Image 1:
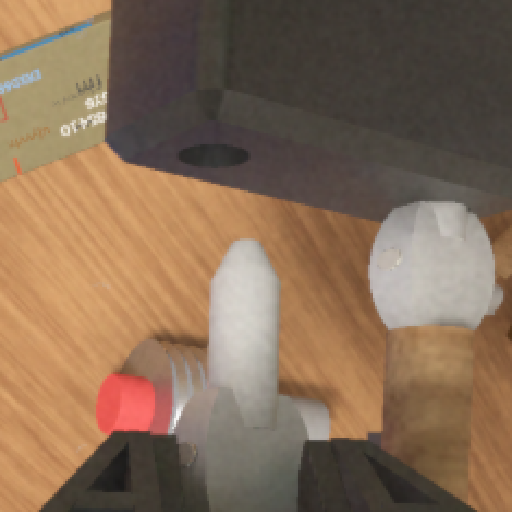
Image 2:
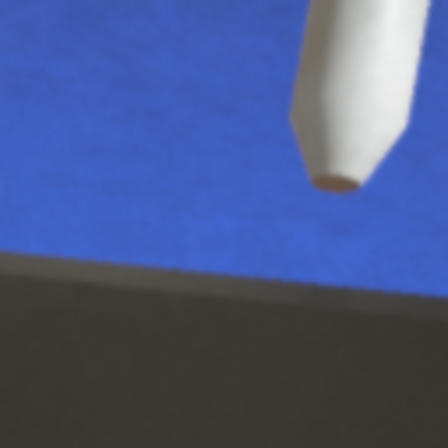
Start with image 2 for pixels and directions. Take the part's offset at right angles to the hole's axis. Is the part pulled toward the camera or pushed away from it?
pulled

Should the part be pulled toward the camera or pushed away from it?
pushed

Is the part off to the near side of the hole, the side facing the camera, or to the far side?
near

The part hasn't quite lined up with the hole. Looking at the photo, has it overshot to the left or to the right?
It has overshot to the left.
